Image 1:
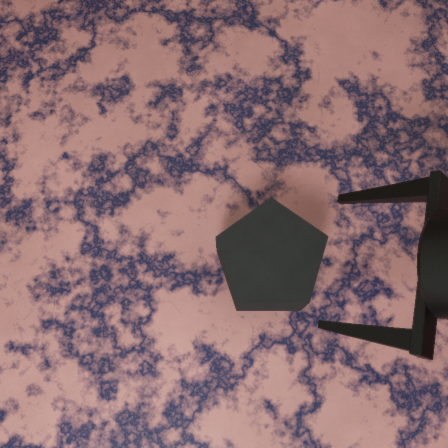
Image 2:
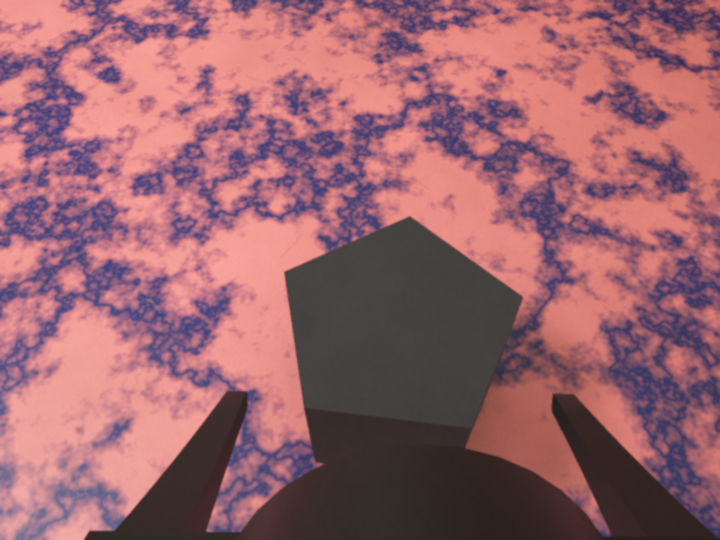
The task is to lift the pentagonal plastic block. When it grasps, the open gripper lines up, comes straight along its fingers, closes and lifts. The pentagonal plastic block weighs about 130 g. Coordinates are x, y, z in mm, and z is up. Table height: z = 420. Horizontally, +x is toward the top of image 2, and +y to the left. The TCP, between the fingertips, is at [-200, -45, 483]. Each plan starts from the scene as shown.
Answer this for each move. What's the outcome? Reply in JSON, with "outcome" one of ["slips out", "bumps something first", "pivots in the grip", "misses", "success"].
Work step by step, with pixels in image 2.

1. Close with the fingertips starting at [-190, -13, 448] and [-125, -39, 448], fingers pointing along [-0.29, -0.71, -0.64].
Open fingertips: [279, 415] and [371, 231]
Their height above the table: 28 mm
Way in: clear.
The fingers overlap it by 19 mm from their tips.
They meet a corner or a slope.
That's too steep for friction to hold.
Answer: {"outcome": "slips out"}

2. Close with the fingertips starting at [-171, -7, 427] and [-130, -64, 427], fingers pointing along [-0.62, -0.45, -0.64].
Open fingertips: [272, 385] and [439, 278]
Their height above the table: 7 mm
Way in: clear.
The fingers overlap it by 17 mm from their tips.
Width at the pads: 49 mm
Once gripped, the pads press on it about 20° from head-on.
Weight: about 130 g
Center of mass: [395, 353]
The pads can hold that.
Answer: {"outcome": "success"}

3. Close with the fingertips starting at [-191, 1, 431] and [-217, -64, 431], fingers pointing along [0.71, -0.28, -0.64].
Open fingertips: [240, 442] and [464, 529]
Their height above the table: 11 mm
Way in: clear.
Between the pads: nothing. They close 6 mm short of it.
Answer: {"outcome": "misses"}
